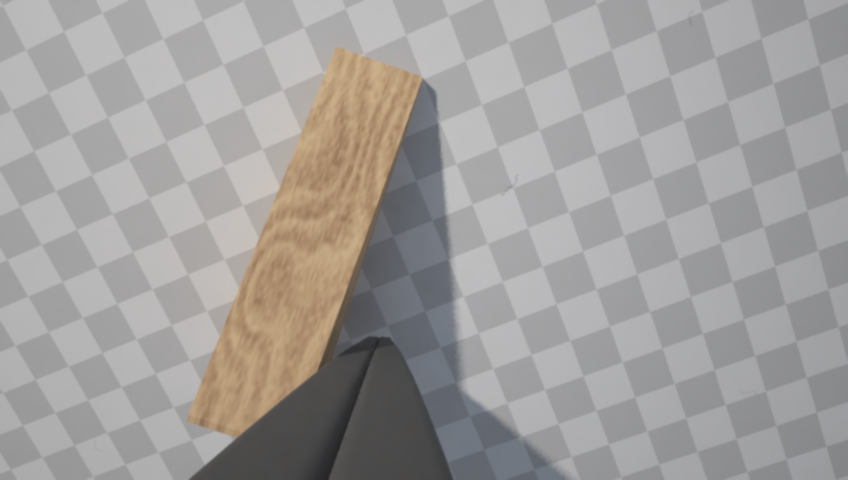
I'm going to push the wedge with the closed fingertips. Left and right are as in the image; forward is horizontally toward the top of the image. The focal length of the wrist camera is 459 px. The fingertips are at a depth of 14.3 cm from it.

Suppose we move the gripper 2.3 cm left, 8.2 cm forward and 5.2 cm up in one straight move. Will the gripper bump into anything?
Yes

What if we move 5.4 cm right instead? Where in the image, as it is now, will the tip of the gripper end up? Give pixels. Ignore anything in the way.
(552, 346)
